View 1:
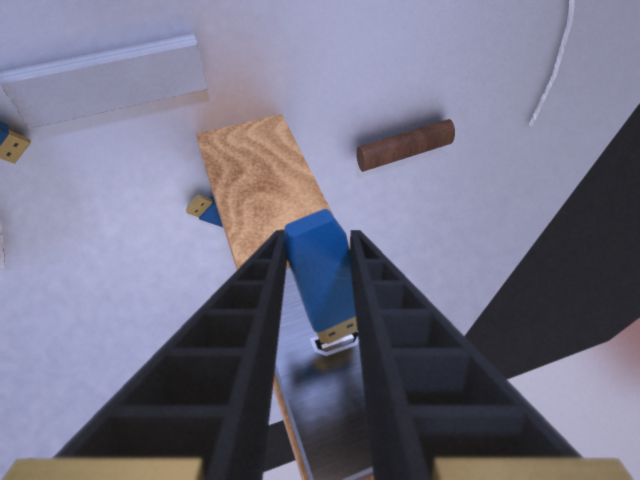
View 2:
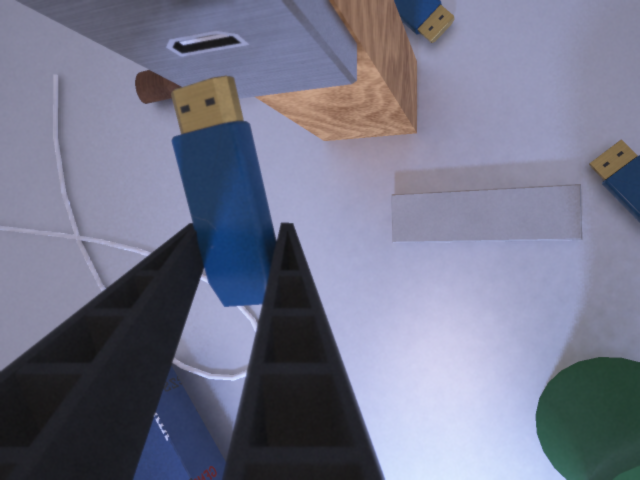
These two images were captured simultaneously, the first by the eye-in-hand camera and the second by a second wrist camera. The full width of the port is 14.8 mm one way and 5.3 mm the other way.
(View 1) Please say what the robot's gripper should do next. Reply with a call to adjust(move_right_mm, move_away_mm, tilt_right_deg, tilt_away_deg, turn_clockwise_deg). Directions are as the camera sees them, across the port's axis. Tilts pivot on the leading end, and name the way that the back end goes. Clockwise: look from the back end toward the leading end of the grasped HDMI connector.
adjust(-0.7, 1.5, 13, -10, 2)
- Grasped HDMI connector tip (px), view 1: (340, 332)
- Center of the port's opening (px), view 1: (337, 340)
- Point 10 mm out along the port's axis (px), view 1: (338, 327)
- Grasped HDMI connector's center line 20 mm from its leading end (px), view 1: (328, 291)
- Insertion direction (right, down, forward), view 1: [0.00, 0.60, 0.80]
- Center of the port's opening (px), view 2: (203, 43)
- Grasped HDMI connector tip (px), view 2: (198, 84)
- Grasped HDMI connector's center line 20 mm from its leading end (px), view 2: (222, 181)
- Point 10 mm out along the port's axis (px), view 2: (203, 91)
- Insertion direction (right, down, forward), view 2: [0.00, -1.00, 0.01]
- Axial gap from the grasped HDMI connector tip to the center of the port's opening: 9 mm
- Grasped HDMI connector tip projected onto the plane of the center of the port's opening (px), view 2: (199, 39)
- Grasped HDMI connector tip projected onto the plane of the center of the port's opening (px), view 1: (339, 344)
